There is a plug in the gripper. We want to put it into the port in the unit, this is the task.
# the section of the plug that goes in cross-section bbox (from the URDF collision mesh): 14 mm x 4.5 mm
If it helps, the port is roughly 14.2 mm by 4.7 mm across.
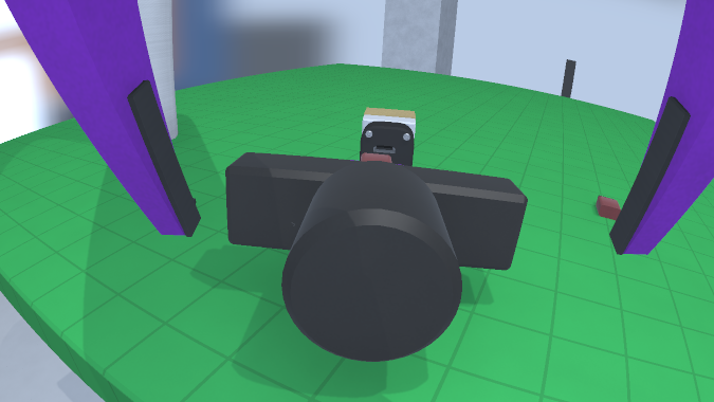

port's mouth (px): [384, 149]
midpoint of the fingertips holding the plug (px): [376, 166]
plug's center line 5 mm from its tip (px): [375, 159]
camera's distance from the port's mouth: 27.0 cm
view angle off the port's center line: 16 degrees
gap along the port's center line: 2.0 cm
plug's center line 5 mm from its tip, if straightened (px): [375, 159]
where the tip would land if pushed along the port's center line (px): [377, 147]
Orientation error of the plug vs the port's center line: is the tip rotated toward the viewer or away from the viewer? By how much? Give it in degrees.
0 degrees
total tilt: 4 degrees
